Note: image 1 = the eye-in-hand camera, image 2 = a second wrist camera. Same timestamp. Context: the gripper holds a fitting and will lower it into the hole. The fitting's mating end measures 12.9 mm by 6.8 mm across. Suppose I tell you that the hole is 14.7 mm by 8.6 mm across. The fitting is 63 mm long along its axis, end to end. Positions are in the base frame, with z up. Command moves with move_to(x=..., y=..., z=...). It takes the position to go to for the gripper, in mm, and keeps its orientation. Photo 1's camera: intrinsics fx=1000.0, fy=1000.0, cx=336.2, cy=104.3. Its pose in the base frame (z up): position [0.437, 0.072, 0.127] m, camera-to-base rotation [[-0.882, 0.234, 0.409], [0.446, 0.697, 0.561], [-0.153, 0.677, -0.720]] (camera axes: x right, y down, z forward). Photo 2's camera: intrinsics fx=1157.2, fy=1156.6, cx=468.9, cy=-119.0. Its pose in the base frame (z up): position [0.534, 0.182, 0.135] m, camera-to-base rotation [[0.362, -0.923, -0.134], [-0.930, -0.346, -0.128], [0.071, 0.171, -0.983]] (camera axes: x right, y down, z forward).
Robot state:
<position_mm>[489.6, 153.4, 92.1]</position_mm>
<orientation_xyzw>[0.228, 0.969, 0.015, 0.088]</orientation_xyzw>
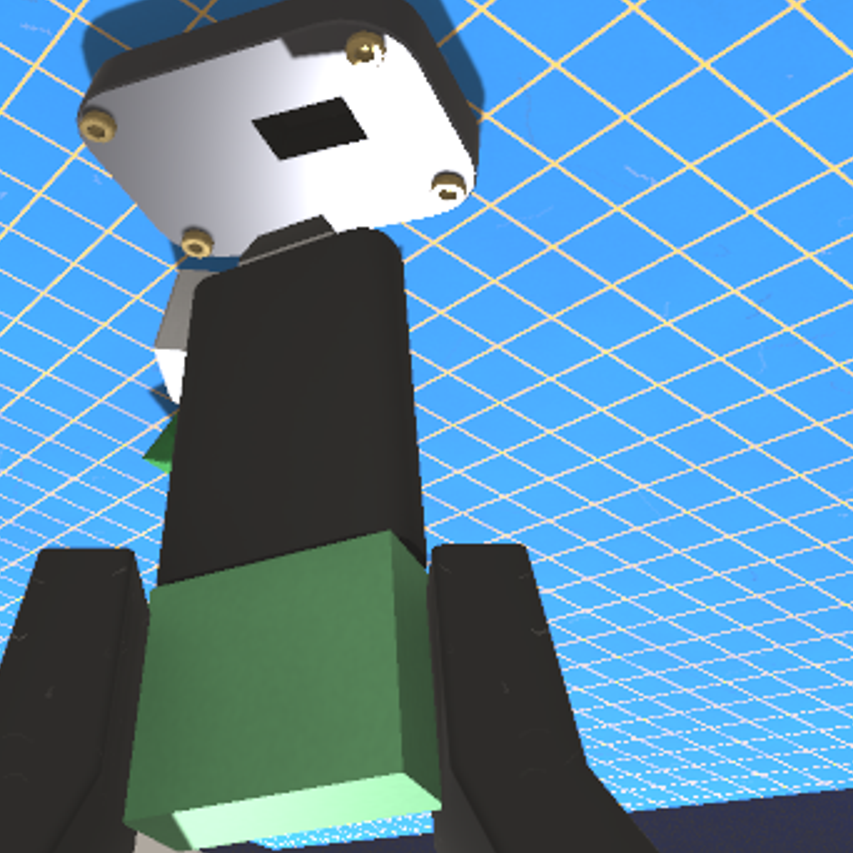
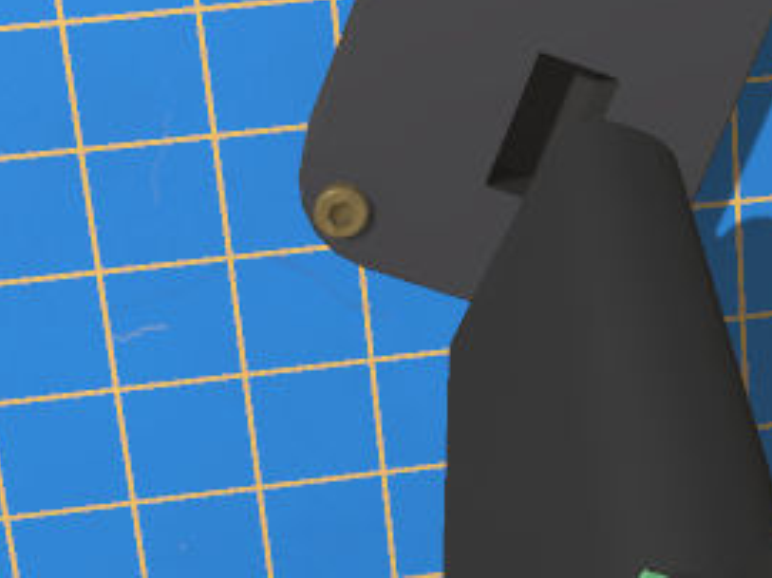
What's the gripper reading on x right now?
489.6 mm
